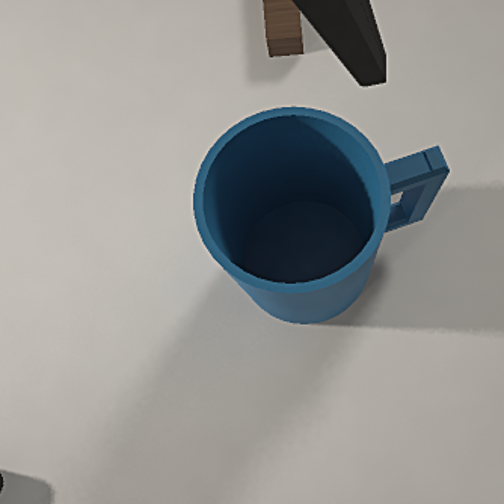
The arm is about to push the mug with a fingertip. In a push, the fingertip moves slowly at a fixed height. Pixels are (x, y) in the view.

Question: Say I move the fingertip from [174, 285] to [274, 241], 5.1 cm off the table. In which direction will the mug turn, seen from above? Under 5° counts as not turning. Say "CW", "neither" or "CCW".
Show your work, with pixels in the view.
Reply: In the view, it goes mostly right.
The center of mass is at [313, 233]. Projected to the push's height, it's at [312, 227].
The push's line passes through the center of mass.
Pushing right, through the center of mass, slides it with almost no turn.
Answer: neither
